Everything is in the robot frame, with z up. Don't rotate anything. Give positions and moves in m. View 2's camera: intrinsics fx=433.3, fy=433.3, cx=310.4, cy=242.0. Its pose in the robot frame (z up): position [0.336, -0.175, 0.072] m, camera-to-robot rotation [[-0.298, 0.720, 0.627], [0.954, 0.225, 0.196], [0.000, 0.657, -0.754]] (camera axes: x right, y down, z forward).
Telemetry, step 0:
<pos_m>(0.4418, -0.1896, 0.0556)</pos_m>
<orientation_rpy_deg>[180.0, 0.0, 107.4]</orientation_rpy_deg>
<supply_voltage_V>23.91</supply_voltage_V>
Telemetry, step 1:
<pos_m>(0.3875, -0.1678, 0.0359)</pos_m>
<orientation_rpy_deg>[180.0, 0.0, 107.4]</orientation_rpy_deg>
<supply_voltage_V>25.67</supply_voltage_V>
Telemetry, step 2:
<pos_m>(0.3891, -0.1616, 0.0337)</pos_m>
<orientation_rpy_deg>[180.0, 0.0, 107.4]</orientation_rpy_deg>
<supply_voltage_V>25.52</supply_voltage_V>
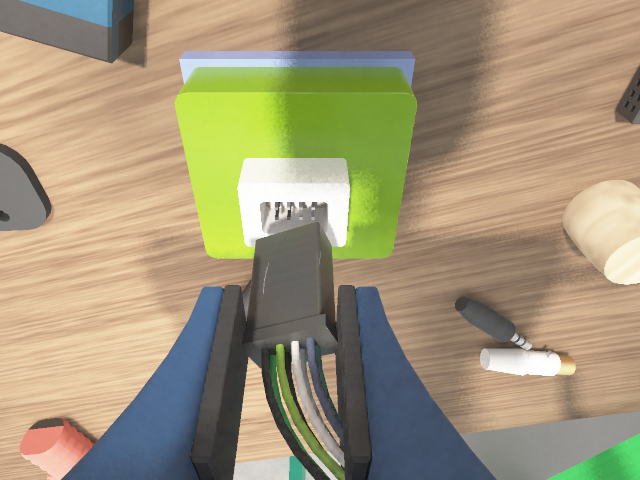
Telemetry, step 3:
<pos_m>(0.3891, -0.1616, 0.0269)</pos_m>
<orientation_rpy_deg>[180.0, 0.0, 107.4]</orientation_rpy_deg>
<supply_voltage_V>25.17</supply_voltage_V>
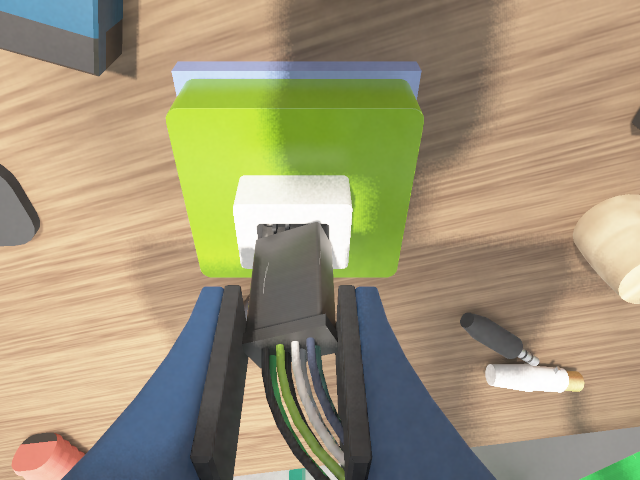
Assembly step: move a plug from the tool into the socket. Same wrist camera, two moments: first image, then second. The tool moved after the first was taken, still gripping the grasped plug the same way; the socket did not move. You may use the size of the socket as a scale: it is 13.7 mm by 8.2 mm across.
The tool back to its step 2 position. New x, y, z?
(0.3891, -0.1616, 0.0337)
